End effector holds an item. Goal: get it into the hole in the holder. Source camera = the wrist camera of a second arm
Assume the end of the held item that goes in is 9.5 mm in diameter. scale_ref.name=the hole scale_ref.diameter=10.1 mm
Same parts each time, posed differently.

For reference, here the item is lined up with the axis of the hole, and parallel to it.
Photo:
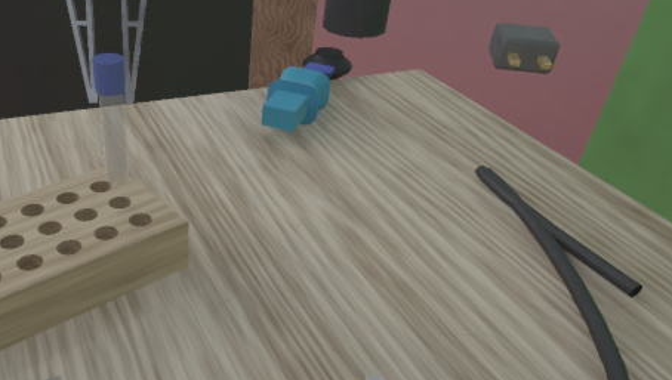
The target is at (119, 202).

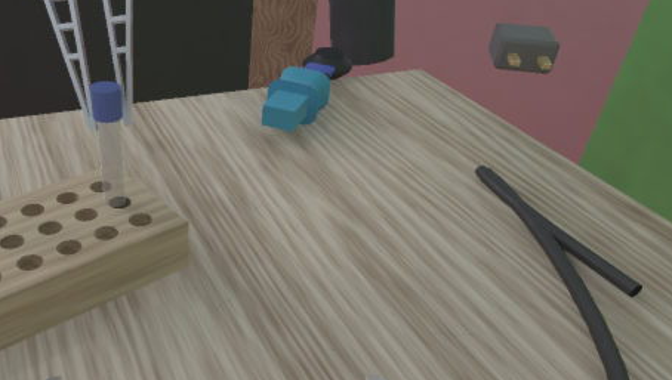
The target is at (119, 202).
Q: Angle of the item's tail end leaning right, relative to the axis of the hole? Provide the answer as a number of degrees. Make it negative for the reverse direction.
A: 0
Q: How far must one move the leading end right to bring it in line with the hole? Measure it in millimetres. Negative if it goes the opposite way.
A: 2
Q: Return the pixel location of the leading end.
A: (115, 201)
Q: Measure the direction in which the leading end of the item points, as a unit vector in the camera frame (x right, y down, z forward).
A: [-0.03, 0.79, 0.62]

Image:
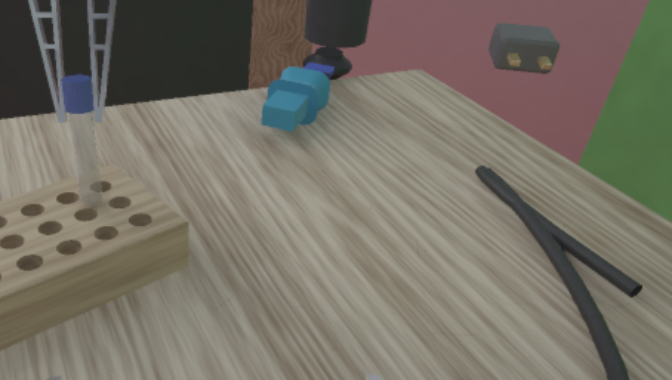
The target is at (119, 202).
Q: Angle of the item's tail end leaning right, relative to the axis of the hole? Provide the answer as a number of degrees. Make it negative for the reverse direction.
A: -1
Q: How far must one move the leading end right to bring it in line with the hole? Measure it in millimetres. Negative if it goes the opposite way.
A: 12
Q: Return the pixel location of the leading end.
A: (91, 200)
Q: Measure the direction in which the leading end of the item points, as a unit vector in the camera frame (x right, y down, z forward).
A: [0.01, 0.86, 0.51]

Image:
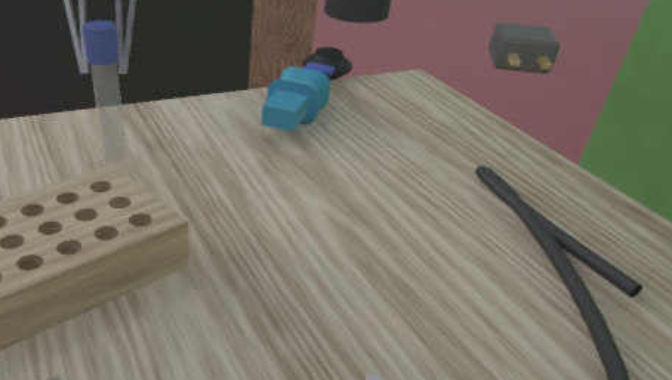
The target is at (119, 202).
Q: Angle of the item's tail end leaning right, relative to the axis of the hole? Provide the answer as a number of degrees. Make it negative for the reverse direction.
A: -2
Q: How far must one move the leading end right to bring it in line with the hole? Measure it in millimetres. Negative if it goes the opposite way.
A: 0
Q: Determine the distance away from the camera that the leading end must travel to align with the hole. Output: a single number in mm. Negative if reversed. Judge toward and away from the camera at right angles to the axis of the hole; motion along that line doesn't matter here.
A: 5
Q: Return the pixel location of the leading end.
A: (115, 156)
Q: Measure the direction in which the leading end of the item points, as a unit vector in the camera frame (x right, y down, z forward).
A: [0.00, 0.79, 0.62]
